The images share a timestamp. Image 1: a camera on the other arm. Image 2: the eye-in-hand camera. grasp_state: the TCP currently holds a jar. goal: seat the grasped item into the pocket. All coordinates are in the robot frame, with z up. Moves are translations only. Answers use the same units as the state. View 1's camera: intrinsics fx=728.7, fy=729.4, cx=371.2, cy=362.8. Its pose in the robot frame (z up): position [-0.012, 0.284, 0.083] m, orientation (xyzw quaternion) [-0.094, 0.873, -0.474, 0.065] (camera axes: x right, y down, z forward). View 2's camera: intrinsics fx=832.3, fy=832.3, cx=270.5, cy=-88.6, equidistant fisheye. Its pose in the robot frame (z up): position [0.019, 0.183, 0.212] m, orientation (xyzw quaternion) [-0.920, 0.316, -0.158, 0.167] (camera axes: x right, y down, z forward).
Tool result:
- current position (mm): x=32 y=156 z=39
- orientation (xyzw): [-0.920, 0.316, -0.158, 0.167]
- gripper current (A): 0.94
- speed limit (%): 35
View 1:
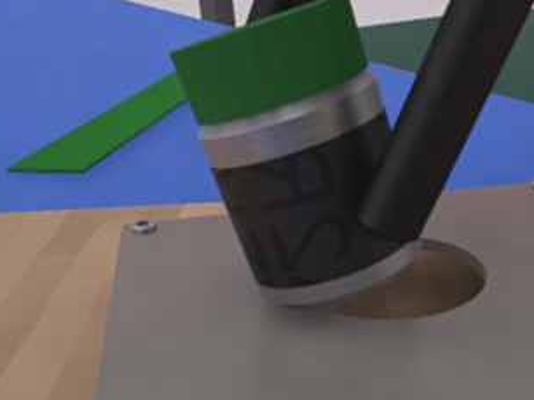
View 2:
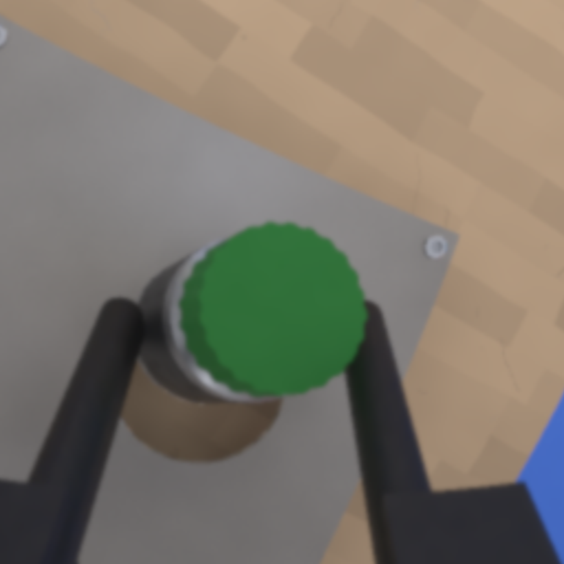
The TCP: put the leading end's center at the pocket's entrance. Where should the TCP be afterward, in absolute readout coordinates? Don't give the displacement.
x=24 y=146 z=35
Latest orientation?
[-0.920, 0.316, -0.158, 0.167]
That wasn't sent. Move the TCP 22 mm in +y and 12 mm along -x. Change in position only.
x=-12 y=22 z=0
